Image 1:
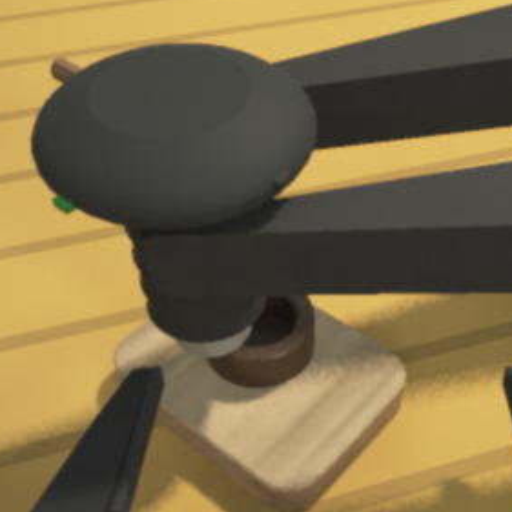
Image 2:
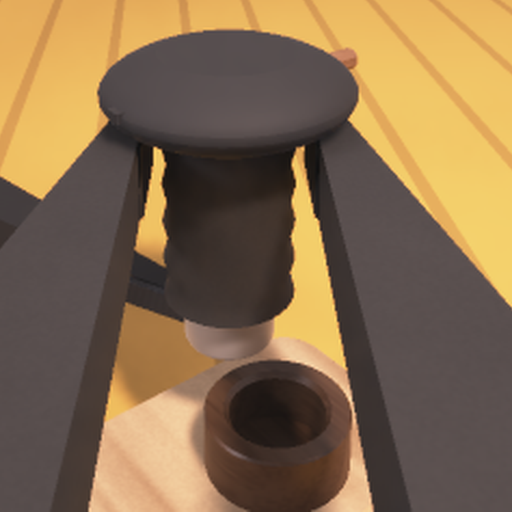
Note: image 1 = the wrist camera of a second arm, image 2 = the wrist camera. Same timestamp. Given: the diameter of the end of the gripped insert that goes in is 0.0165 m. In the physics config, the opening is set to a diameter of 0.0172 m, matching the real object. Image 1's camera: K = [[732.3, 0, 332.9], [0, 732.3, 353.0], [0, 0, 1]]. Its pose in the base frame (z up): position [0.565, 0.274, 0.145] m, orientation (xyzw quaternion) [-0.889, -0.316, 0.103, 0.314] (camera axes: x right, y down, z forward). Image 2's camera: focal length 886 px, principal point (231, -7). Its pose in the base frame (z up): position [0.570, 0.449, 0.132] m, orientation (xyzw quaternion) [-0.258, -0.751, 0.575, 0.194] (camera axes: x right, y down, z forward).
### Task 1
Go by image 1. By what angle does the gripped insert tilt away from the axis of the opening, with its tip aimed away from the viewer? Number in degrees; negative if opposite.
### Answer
0.0
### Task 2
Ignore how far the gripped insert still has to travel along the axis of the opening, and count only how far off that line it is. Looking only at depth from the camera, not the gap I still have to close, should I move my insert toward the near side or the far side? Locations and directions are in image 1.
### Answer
Toward the far side.
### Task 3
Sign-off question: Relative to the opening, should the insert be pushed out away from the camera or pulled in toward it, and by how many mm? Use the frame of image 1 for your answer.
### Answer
Out away from the camera, 8.9 mm
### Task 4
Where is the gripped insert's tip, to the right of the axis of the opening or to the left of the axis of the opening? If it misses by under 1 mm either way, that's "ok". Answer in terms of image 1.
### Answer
Left
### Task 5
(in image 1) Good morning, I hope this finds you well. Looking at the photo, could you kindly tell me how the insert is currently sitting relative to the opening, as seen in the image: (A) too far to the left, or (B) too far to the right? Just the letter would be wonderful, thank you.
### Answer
A
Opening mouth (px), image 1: (257, 314)
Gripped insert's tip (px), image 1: (211, 328)
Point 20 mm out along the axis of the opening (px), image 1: (250, 249)
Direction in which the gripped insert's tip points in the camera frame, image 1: [-0.02, 0.62, 0.78]
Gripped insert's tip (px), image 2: (229, 332)
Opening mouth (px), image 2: (277, 407)
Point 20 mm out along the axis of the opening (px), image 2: (278, 308)
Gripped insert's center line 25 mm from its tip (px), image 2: (228, 210)
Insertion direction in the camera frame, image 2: [0.00, 0.96, 0.26]
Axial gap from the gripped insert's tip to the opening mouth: 7.6 mm
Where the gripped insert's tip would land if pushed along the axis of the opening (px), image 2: (229, 367)
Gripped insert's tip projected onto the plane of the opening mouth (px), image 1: (216, 350)
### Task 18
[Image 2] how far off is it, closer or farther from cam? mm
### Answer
farther, 10.3 mm
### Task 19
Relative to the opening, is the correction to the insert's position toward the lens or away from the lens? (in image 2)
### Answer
Toward the lens
